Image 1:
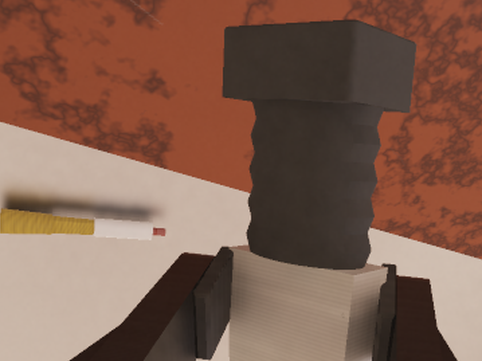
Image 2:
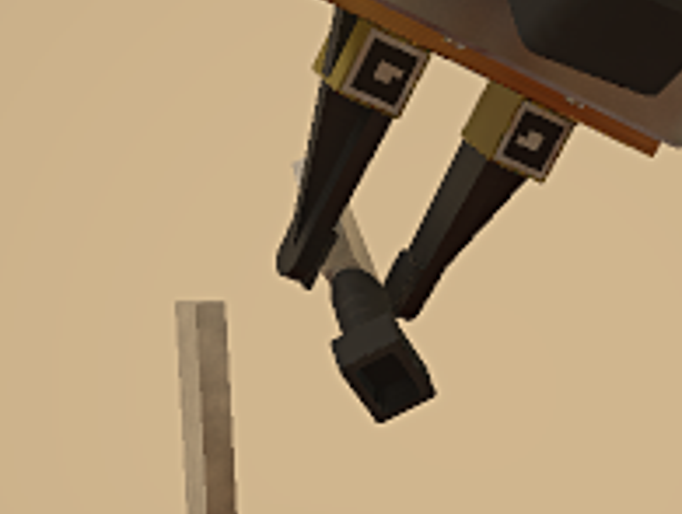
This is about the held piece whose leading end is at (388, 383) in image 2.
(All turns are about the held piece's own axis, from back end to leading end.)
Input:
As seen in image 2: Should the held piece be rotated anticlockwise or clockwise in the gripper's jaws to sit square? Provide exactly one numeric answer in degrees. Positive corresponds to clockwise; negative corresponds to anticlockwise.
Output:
-32
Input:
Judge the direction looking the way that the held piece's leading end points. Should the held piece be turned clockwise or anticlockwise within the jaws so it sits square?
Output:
Clockwise
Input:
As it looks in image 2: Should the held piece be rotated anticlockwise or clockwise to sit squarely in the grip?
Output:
Anticlockwise
